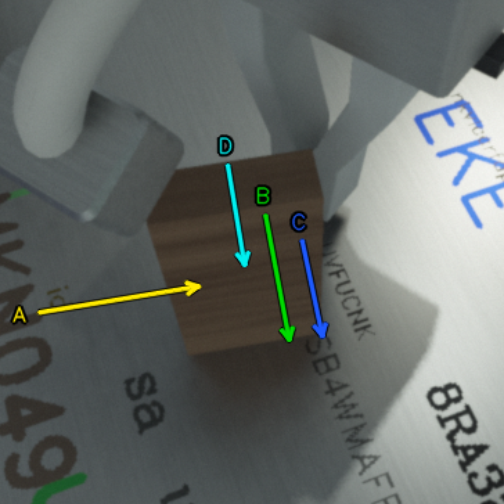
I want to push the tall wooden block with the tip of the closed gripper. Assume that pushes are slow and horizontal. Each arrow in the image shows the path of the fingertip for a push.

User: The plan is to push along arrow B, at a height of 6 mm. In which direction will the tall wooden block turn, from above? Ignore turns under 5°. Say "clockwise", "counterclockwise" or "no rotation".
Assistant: clockwise
